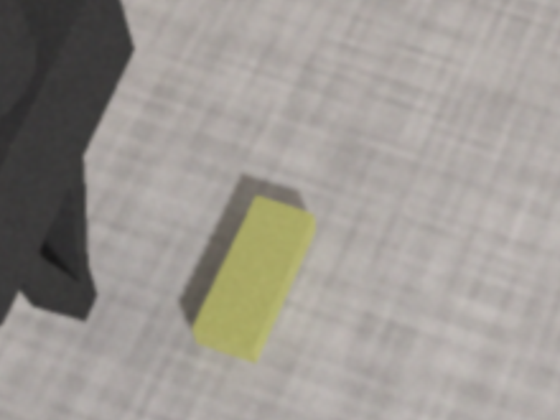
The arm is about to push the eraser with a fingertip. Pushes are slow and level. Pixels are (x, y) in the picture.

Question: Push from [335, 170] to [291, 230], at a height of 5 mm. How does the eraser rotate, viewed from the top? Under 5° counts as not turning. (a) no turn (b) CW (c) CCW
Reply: a
